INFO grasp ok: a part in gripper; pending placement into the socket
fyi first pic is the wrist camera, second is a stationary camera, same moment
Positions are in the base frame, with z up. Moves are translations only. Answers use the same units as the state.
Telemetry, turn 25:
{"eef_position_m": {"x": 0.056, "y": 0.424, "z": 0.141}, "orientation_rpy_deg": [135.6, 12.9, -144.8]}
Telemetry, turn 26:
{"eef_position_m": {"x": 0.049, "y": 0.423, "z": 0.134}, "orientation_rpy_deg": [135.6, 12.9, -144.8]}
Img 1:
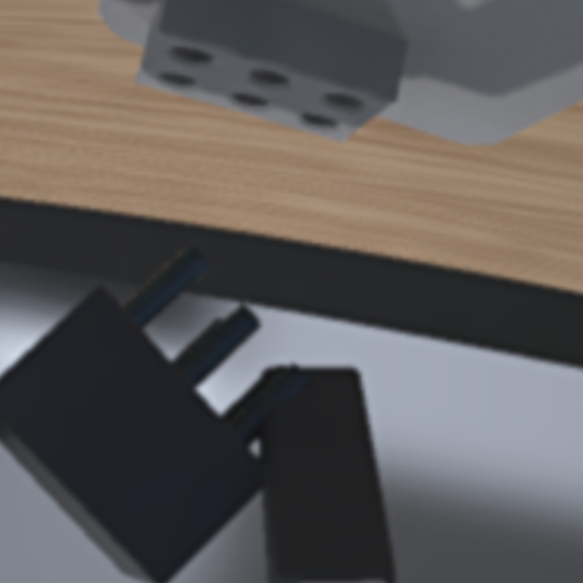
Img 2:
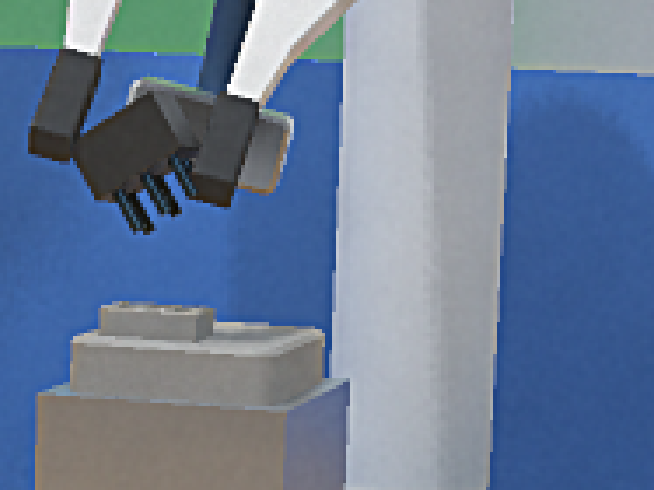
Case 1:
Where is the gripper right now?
{"x": 0.049, "y": 0.423, "z": 0.134}

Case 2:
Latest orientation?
[135.6, 12.9, -144.8]

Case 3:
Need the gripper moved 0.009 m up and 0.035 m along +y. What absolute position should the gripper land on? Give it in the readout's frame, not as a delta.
{"x": 0.049, "y": 0.458, "z": 0.143}
